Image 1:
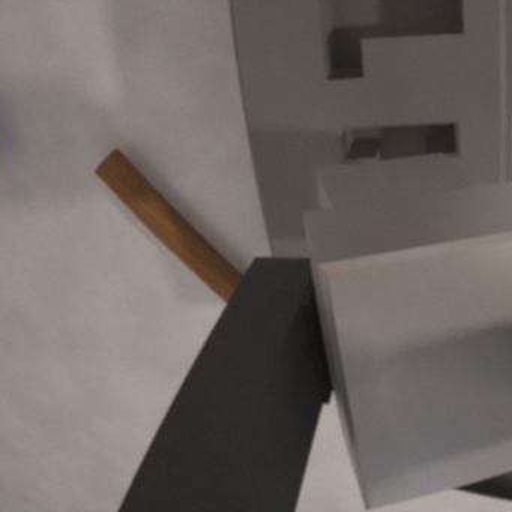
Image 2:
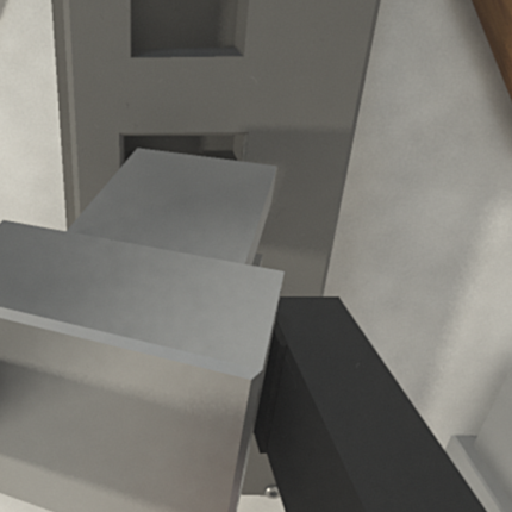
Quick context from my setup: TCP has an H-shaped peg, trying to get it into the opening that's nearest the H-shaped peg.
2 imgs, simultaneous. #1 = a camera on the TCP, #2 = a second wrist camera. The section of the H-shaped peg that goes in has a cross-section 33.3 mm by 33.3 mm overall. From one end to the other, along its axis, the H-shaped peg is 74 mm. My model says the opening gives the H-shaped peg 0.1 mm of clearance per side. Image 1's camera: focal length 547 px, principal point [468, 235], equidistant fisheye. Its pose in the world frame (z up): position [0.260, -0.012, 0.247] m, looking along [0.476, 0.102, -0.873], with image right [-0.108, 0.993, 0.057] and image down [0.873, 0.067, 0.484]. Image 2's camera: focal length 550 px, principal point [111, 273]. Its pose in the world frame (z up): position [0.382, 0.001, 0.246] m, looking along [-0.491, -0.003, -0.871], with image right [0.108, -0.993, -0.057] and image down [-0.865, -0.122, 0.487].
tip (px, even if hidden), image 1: [384, 219]
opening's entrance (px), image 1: [401, 179]
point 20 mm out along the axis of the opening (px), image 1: [398, 208]
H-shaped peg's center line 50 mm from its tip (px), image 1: [444, 306]
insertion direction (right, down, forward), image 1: [-0.06, -0.48, 0.87]
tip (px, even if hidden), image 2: [200, 216]
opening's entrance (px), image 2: [181, 193]
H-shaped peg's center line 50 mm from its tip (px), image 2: [136, 344]
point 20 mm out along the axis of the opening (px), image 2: [185, 221]
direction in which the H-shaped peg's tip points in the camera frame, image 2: [0.36, -0.55, 0.75]
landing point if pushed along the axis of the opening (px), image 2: [194, 186]
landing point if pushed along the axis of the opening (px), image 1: [390, 186]
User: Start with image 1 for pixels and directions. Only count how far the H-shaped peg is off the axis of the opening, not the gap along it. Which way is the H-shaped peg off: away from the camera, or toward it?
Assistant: away
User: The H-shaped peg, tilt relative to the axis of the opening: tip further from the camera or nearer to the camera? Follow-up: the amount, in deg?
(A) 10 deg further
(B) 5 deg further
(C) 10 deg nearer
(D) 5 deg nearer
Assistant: A
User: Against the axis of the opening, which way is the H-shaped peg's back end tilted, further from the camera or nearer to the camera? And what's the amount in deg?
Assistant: nearer, 10 deg
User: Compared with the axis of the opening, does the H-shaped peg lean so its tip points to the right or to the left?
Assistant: left
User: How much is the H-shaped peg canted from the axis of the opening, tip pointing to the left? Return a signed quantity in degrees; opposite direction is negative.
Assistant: 16
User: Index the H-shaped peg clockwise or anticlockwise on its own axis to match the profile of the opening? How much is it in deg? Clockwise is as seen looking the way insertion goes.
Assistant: anticlockwise, 1 deg
